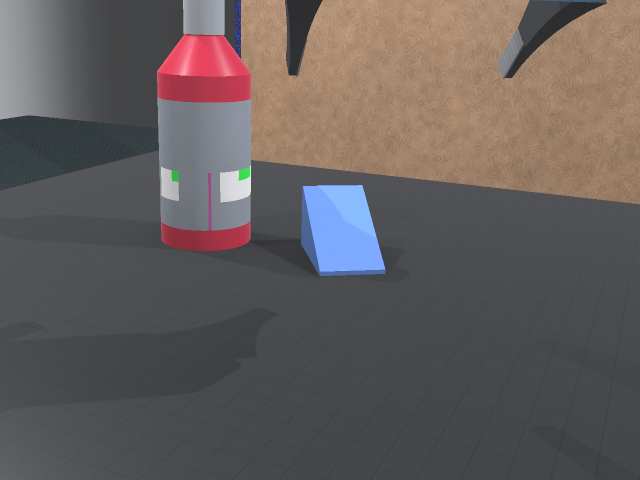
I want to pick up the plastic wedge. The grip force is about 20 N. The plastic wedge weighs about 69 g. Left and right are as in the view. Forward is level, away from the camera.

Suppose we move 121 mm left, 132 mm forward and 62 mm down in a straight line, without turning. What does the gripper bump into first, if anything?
Nothing
